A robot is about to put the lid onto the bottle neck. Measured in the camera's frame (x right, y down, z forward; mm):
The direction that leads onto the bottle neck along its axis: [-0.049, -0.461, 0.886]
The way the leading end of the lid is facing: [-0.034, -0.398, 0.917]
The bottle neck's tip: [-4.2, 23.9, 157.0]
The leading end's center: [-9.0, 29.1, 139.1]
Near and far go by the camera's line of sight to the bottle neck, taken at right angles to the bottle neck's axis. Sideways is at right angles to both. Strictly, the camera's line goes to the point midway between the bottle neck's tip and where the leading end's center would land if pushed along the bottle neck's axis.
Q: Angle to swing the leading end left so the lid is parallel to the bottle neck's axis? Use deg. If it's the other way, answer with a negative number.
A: 1
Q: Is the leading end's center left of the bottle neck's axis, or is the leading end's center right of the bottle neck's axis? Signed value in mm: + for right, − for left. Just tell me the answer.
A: -5.7
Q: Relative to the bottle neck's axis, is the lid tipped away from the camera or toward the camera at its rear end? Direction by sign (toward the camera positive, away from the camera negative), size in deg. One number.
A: 4
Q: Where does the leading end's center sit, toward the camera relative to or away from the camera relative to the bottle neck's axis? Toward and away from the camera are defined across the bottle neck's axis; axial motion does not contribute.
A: Toward
